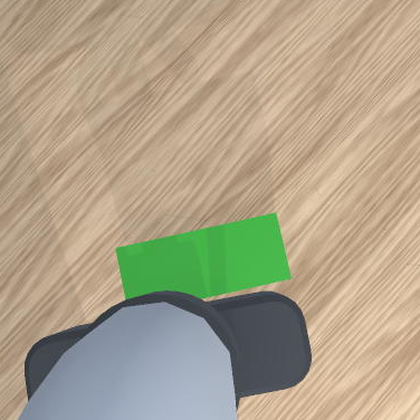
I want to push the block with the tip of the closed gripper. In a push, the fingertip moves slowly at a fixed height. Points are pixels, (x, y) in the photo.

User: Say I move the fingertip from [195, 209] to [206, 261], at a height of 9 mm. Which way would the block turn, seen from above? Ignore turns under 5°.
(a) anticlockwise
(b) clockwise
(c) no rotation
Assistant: c

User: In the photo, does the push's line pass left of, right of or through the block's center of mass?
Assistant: Through it
